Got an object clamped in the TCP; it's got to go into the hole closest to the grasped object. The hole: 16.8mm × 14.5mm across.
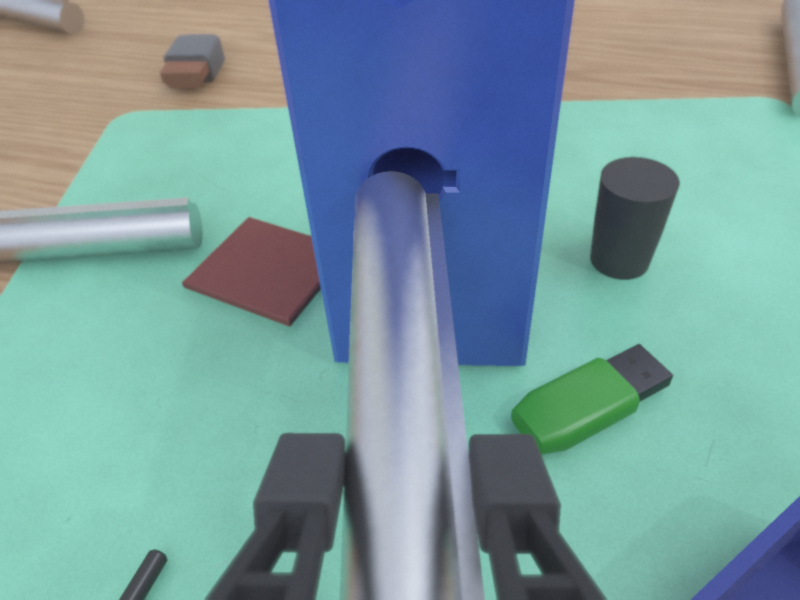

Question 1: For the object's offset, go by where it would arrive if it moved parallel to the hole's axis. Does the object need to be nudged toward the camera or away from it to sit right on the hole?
Toward it

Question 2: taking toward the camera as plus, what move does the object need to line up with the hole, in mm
+3 mm

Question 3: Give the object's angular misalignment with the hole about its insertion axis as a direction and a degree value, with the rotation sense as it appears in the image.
clockwise 2.4 deg

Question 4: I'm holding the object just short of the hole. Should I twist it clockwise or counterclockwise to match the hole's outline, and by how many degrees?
Counterclockwise, 2.4 degrees.

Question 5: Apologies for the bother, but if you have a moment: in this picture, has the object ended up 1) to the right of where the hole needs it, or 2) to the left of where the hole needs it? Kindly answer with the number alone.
2

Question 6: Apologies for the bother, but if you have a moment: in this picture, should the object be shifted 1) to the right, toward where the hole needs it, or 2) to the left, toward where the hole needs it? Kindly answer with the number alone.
1

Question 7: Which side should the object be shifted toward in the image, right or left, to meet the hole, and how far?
Right, 3 mm

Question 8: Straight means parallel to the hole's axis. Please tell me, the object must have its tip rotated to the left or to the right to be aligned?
To the right.

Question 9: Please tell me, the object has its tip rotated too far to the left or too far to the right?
Too far to the left.

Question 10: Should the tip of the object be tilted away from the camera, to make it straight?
No

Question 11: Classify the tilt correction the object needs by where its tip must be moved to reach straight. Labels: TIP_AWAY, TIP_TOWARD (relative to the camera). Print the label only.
TIP_TOWARD
